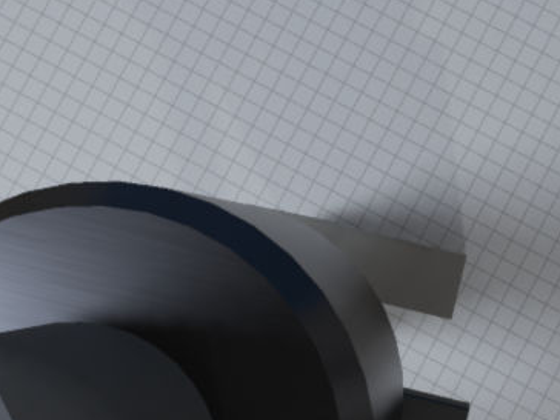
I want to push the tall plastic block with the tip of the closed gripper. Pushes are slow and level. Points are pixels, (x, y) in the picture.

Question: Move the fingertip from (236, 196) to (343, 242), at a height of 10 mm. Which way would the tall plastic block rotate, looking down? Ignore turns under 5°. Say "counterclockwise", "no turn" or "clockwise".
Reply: no turn
